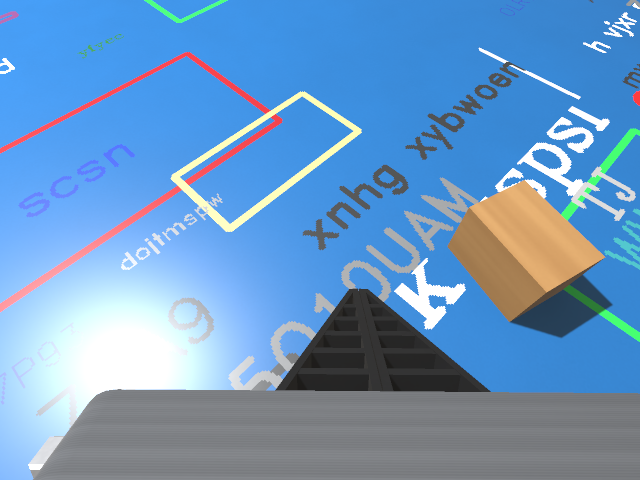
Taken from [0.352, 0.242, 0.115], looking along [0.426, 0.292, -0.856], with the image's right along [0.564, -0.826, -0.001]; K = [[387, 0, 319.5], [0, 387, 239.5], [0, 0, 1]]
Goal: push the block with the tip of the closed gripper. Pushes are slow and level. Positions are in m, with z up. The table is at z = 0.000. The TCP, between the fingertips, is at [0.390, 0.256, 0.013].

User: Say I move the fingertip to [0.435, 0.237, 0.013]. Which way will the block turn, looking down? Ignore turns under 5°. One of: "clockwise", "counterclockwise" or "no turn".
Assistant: clockwise
